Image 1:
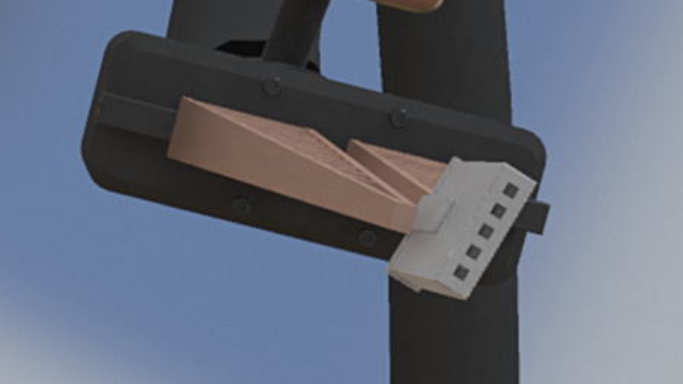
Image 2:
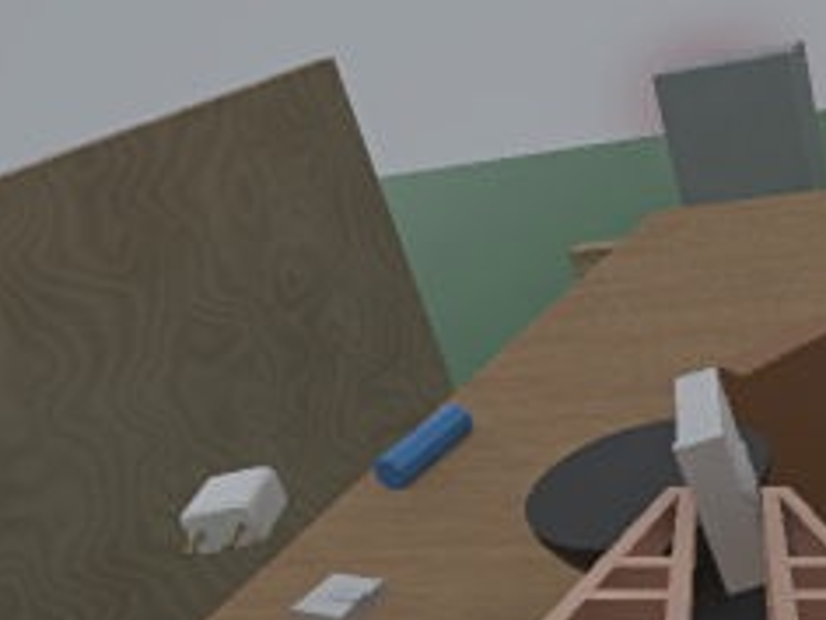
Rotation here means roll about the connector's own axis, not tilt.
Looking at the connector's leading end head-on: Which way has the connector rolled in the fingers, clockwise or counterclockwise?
Clockwise
